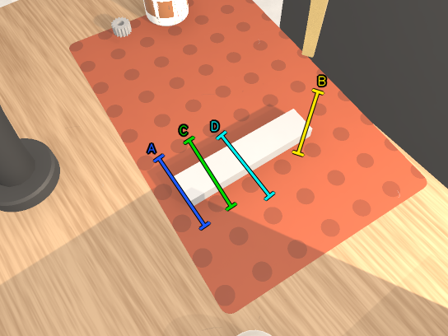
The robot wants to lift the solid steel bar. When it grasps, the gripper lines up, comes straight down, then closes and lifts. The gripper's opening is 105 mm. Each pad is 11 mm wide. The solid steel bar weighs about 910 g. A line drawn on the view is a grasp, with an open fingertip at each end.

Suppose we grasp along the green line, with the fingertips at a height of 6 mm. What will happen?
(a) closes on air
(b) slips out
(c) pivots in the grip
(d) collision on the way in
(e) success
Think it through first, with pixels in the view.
Open fingertips: [189, 140] and [231, 206]
Way in: clear.
The fingers overlap it by 11 mm from their tips.
Width at the pads: 37 mm
Once gripped, the pads press on it head-on.
Weight: about 910 g
Center of mass: [244, 155], 49 mm horizontally from the middle of where it's gripped
That's more twist than the pads can resist.
Answer: c
